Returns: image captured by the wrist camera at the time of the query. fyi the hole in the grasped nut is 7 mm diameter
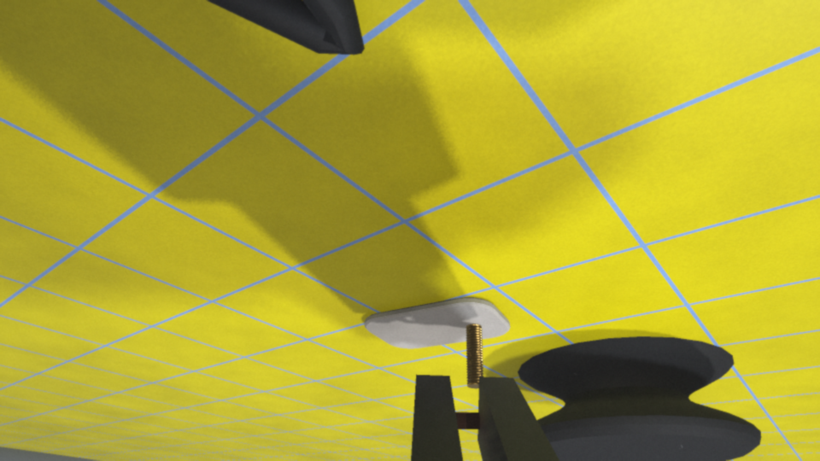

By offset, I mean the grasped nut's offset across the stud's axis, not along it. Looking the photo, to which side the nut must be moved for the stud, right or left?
Right

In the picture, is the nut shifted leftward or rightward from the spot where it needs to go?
It's shifted leftward.

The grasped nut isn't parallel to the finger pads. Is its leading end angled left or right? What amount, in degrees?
Left, 1°

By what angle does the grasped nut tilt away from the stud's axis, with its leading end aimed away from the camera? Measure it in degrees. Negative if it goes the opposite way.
-13

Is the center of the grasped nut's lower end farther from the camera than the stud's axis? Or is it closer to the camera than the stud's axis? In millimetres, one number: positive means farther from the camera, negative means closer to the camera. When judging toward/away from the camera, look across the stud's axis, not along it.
-1.6
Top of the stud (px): [475, 386]
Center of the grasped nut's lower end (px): [463, 412]
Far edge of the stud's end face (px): [475, 388]
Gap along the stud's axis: 8.9 mm
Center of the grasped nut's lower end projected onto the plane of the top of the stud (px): [463, 384]
